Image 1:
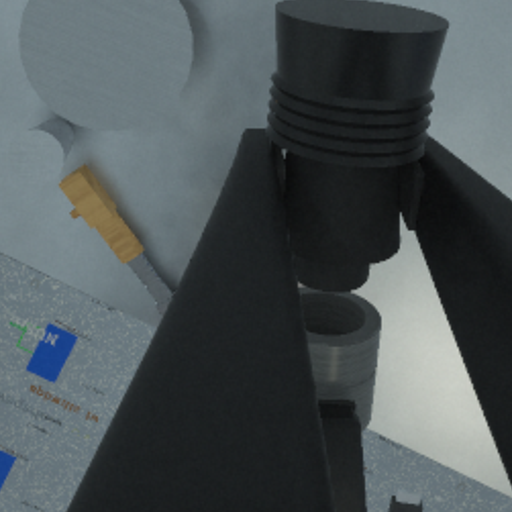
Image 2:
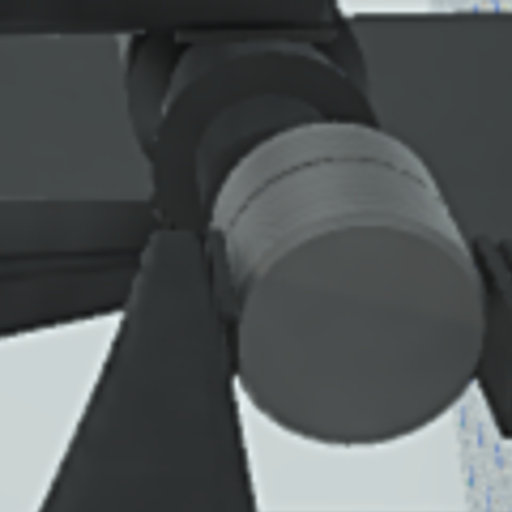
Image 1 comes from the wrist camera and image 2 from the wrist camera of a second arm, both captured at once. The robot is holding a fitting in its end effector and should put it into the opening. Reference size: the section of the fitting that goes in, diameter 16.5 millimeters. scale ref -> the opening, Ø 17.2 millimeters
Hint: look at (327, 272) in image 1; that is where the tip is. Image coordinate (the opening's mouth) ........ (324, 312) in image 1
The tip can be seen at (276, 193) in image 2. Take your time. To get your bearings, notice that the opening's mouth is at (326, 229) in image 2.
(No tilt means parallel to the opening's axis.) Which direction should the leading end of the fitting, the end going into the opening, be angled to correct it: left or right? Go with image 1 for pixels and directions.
right

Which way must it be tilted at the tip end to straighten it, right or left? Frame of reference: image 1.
right

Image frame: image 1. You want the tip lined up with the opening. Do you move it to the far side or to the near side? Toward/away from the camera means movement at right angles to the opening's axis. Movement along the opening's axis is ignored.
Far side
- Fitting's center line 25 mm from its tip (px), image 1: (342, 156)
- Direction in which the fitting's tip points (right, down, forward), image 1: [-0.07, 0.94, 0.33]
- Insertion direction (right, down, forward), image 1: [-0.04, 0.95, 0.31]
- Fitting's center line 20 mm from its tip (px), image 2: (256, 124)
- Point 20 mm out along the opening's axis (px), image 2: (303, 158)
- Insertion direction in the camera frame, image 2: [0.02, 0.40, -0.92]
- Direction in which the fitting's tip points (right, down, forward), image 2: [0.04, 0.43, -0.90]
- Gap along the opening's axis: 12 mm
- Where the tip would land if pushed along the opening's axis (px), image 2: (288, 236)
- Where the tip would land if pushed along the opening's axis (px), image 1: (322, 322)
